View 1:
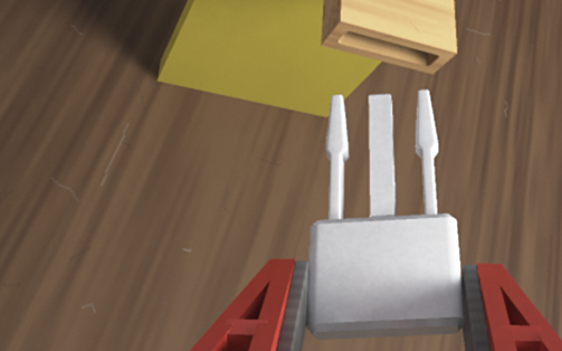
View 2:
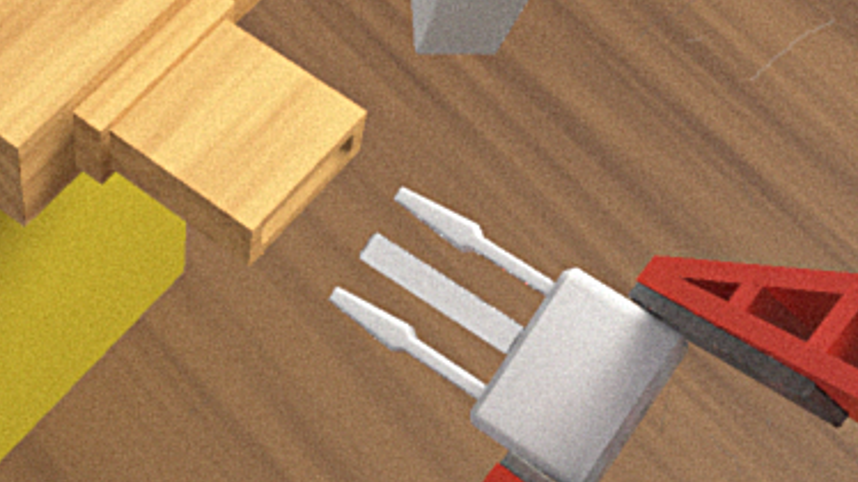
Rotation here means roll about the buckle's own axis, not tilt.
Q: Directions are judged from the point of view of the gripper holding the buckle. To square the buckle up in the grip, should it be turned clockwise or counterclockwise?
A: clockwise
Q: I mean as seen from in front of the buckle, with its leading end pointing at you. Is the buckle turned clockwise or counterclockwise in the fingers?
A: clockwise
